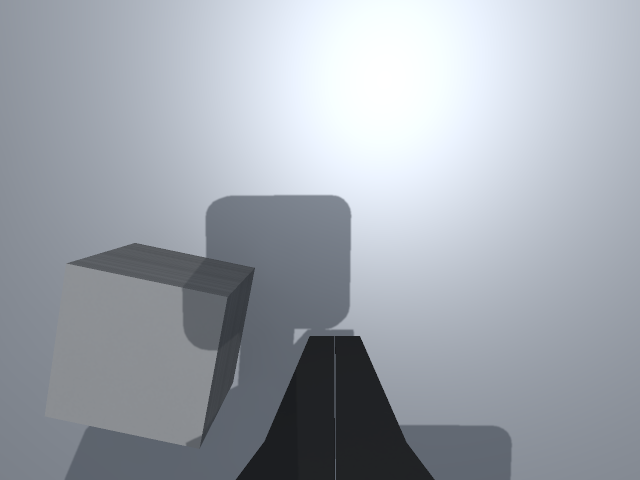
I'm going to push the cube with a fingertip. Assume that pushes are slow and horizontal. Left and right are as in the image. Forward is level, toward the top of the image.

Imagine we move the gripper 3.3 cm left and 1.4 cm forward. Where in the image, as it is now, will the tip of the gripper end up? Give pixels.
(217, 308)

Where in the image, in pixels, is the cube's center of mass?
(163, 332)

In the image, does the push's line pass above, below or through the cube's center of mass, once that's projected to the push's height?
Above it

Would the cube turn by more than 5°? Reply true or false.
true
